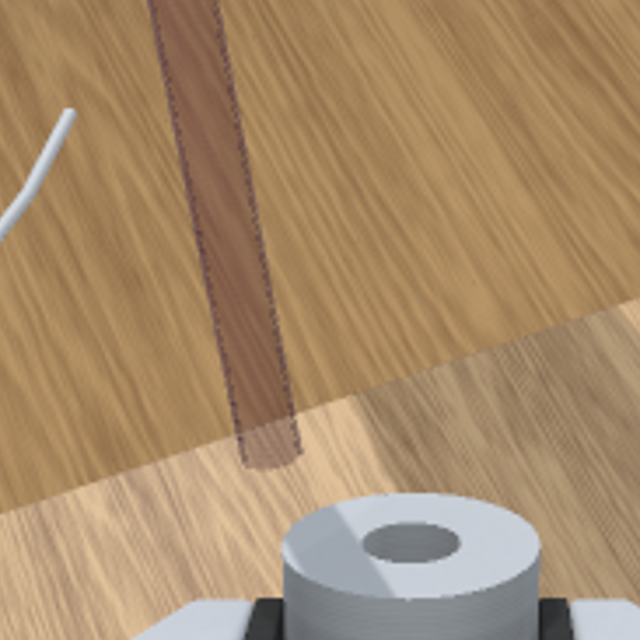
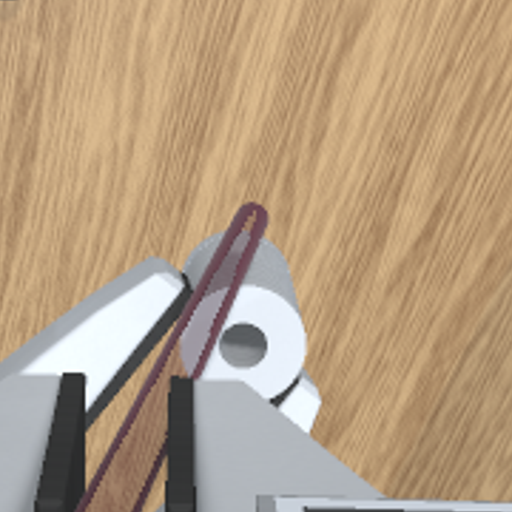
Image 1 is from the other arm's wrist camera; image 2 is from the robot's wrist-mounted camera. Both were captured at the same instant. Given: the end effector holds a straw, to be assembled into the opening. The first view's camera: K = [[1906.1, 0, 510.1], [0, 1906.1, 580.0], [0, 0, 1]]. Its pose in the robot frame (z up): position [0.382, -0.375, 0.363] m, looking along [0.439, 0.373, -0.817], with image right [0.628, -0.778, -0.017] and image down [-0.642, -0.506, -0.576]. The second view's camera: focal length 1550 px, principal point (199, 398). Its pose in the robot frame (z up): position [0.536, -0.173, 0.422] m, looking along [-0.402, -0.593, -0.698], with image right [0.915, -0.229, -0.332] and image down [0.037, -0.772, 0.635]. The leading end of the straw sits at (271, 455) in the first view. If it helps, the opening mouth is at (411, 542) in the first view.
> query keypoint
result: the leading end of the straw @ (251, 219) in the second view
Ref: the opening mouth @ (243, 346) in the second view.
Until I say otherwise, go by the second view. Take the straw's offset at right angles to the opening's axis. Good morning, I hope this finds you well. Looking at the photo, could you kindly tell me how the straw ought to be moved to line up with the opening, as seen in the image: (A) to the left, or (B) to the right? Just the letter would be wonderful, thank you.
A
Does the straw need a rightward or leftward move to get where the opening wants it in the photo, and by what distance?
Leftward, 4.2 mm
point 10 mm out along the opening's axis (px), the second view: (245, 366)
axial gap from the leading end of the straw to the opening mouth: 0.6 mm
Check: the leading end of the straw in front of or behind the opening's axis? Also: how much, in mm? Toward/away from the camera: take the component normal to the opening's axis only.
in front, 20.2 mm
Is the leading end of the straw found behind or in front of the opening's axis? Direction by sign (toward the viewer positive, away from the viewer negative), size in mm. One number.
20.2
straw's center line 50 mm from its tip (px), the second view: (205, 313)
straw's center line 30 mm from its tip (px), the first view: (204, 109)
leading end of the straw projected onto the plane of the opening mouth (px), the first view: (272, 461)
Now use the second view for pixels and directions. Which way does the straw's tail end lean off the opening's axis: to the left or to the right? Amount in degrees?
left, 9 degrees
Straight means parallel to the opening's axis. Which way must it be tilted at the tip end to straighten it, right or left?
left
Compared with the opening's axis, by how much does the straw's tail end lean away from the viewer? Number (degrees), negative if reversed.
-2
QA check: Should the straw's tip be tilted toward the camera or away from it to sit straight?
The tip should be tilted 2° toward the camera.
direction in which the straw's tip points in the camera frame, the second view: [0.15, -0.34, 0.93]
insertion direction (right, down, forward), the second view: [-0.01, -0.35, 0.94]
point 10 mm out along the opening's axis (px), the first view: (409, 420)
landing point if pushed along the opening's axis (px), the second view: (251, 218)
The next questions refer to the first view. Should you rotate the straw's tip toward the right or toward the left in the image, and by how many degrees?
Toward the left, 7°
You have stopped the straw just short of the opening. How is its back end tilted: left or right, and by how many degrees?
Left, 7°
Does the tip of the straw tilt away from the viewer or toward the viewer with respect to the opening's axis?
away
